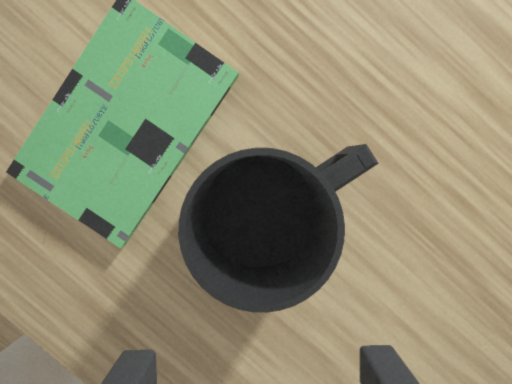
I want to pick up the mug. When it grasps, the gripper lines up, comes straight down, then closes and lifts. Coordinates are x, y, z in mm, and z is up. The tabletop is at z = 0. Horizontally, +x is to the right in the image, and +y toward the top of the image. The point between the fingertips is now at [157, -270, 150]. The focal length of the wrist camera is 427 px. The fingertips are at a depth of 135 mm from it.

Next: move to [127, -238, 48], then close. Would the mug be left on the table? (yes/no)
no
